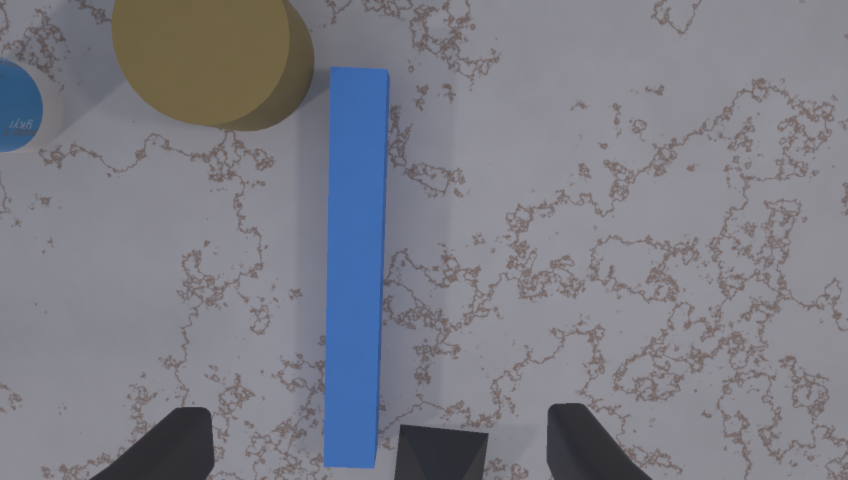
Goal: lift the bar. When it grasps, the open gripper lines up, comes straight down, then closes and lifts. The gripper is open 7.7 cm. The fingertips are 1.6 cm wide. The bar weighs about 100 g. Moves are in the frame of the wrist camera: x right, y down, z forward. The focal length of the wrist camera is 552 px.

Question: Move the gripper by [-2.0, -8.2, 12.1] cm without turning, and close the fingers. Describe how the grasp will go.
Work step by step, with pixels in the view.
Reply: Open fingertips: [271, 159] and [442, 157]
Their height above the table: 2.6 cm
Way in: clear.
Between the pads: nothing. They close 0.2 cm short of it.
Answer: The fingers miss it, and close on air.

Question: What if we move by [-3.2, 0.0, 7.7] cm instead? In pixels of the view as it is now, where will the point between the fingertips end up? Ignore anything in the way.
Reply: [310, 363]

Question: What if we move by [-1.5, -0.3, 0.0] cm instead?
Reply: [313, 424]
